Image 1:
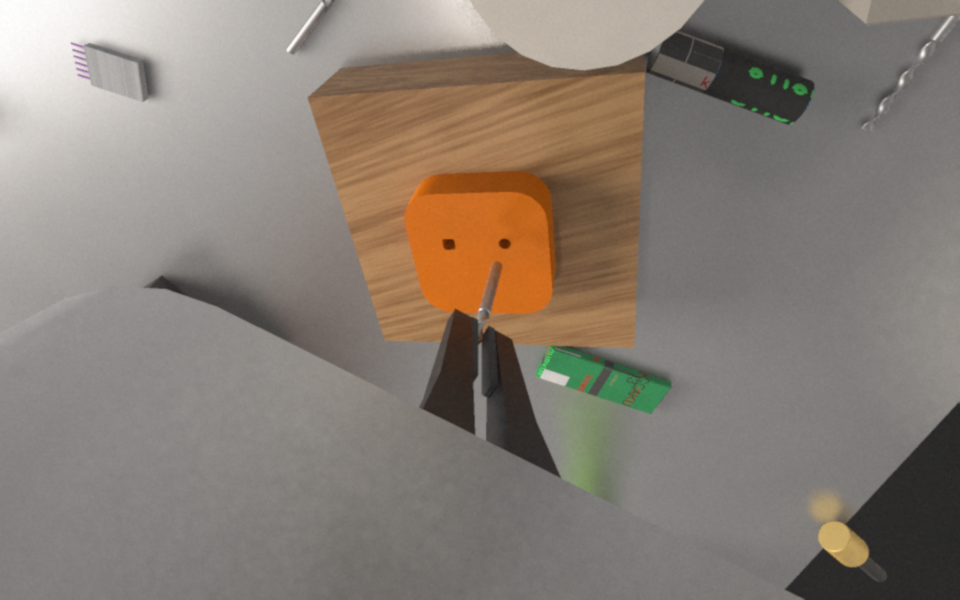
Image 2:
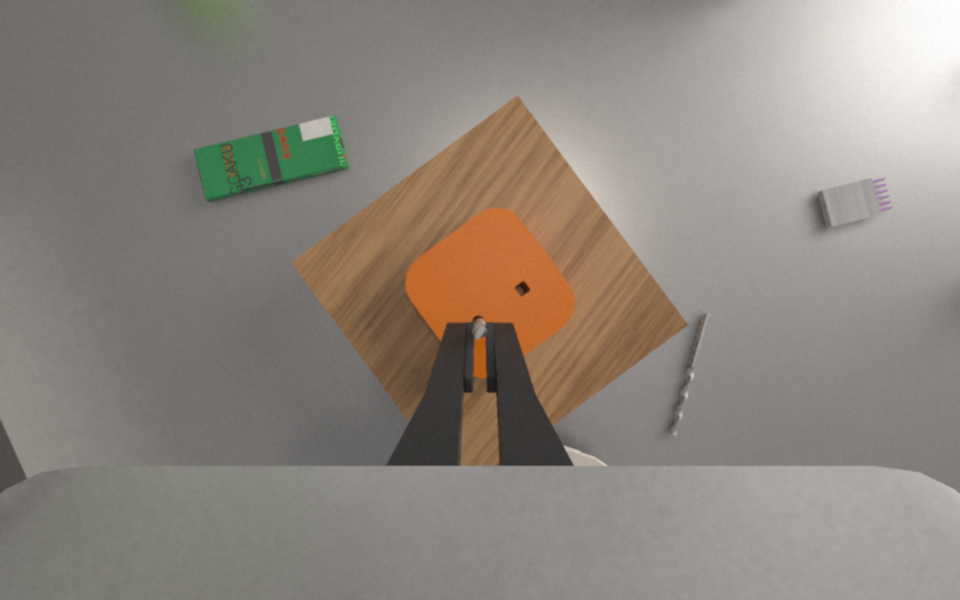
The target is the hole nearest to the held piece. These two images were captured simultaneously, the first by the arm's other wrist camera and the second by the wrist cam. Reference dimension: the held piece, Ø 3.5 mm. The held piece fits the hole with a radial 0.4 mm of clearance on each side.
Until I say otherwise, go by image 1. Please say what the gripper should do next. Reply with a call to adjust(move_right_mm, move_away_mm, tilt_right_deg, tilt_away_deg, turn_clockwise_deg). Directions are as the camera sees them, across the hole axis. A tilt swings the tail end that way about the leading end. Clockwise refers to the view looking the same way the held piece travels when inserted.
adjust(0.5, 0.5, 0, 1, 0)
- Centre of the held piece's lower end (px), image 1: (497, 265)
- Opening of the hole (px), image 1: (504, 243)
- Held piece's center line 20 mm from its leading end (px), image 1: (486, 304)
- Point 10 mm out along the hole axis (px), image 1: (500, 260)
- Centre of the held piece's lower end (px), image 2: (479, 323)
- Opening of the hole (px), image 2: (478, 321)
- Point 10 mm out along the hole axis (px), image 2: (478, 322)
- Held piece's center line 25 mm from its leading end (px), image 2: (479, 327)
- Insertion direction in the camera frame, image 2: [0.00, 0.01, 1.00]
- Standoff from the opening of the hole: 13.3 mm
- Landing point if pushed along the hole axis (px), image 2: (479, 322)
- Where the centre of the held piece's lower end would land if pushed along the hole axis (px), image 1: (503, 242)
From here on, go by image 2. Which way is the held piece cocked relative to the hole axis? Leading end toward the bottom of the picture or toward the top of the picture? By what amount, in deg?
1° up
